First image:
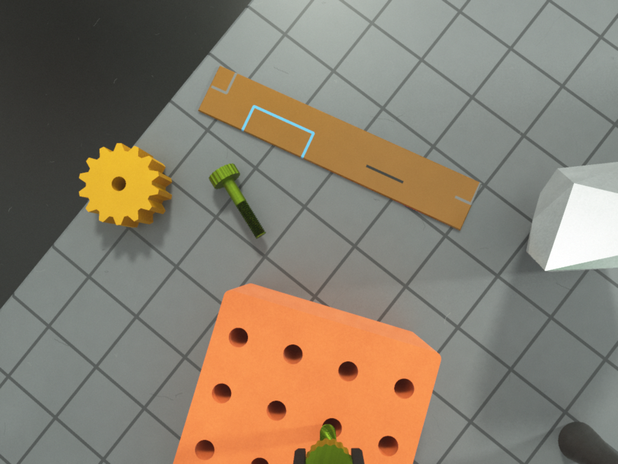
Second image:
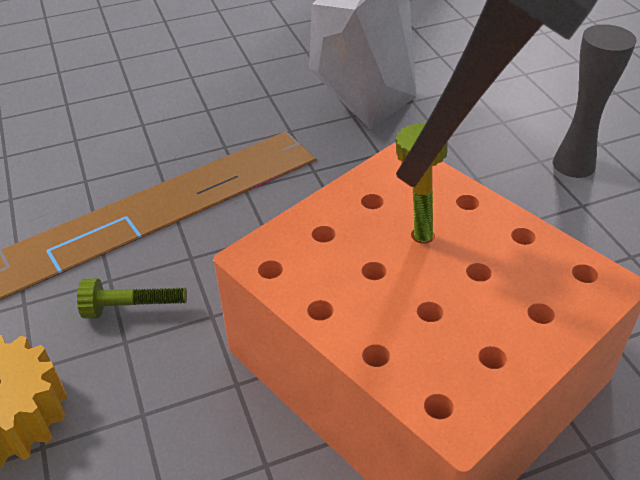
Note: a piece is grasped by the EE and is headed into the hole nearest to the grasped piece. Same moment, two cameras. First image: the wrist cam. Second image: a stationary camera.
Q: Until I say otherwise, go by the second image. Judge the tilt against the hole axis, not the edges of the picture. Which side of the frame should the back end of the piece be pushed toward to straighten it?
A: Right
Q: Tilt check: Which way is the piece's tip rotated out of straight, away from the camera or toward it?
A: The tip is rotated 2° toward the camera.
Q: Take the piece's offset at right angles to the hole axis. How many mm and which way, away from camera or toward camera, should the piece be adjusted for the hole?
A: 2 mm away from the camera.
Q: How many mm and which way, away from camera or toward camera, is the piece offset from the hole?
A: 2 mm toward the camera.
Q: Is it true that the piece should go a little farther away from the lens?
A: Yes
